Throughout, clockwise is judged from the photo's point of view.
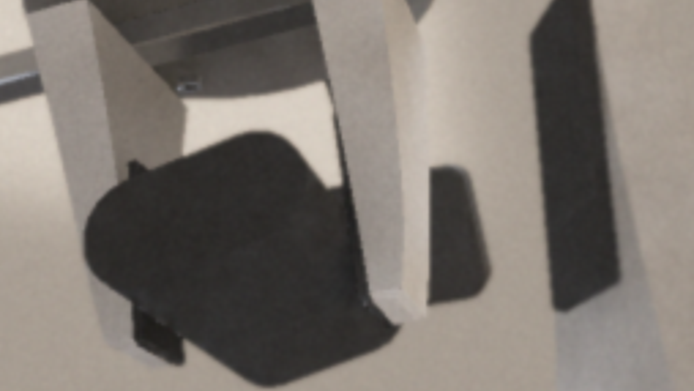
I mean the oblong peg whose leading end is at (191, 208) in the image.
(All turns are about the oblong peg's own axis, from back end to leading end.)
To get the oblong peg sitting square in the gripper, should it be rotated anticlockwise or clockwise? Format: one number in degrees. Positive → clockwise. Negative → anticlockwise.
+10
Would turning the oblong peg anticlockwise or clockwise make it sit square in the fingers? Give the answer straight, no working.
Clockwise
